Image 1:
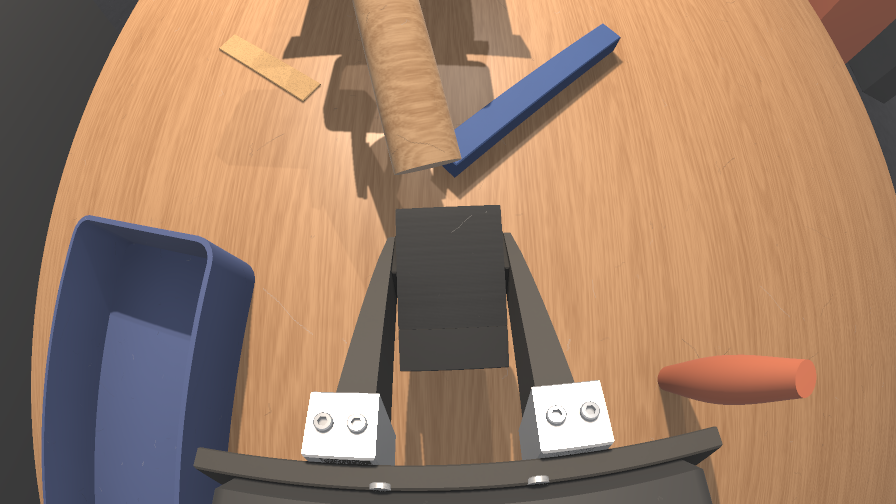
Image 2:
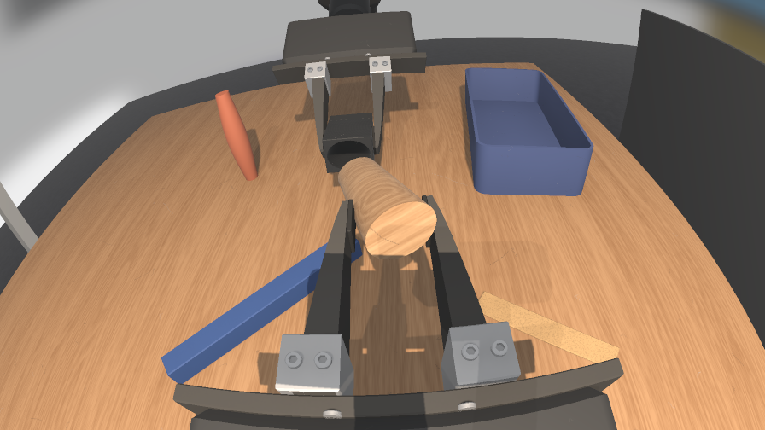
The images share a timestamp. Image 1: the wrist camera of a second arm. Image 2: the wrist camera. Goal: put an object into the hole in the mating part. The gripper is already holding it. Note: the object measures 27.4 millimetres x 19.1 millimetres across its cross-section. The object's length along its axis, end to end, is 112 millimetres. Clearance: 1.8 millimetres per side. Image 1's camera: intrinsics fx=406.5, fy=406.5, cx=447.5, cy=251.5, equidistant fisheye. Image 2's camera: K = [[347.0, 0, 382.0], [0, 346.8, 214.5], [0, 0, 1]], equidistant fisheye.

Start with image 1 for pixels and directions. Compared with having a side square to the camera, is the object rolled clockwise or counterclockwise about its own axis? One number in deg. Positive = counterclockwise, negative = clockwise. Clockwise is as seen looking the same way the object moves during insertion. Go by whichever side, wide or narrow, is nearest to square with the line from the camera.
22
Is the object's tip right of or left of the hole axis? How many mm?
left, 6.7 mm
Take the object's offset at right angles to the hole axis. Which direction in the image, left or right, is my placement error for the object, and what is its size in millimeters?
Left, 6.7 mm
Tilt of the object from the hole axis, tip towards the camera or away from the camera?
away
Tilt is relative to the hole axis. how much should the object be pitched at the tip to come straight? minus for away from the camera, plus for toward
+17°
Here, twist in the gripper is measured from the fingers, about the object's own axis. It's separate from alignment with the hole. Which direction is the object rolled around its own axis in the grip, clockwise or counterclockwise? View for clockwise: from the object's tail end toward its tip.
counterclockwise
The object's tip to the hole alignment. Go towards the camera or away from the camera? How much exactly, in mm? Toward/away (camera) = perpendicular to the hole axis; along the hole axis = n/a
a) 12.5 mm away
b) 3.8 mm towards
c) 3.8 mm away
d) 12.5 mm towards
b
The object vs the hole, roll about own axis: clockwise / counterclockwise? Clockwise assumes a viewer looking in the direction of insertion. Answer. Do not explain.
counterclockwise
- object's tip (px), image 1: (428, 166)
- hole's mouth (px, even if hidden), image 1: (448, 216)
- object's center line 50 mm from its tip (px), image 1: (398, 47)
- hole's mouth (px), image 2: (348, 155)
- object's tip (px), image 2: (357, 173)
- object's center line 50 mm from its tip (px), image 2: (370, 190)
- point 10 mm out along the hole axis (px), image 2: (347, 161)
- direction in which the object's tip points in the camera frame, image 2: [-0.21, -0.30, 0.93]
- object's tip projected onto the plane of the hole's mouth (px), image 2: (358, 159)
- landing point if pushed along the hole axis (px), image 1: (430, 219)
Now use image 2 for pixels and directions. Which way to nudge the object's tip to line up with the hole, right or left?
left
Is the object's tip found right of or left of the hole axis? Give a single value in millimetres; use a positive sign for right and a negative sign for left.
7.4
